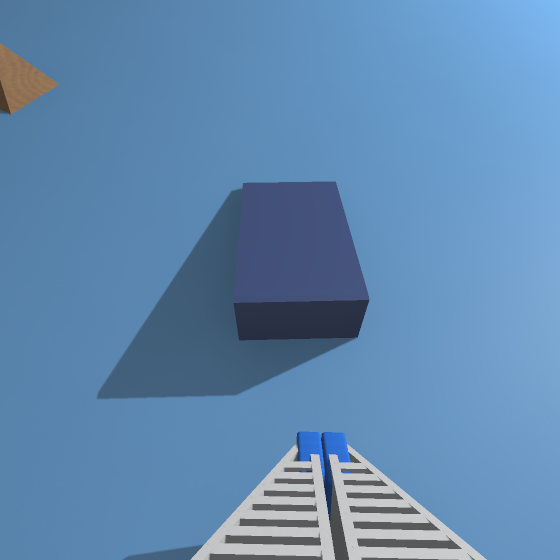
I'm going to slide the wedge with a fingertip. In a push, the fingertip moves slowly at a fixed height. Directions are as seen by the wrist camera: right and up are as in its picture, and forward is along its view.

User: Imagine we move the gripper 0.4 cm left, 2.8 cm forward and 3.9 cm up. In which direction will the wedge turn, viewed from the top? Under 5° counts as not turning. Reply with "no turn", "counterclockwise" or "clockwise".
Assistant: no turn

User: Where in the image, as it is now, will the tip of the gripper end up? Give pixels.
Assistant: (299, 298)

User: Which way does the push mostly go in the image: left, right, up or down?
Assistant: up
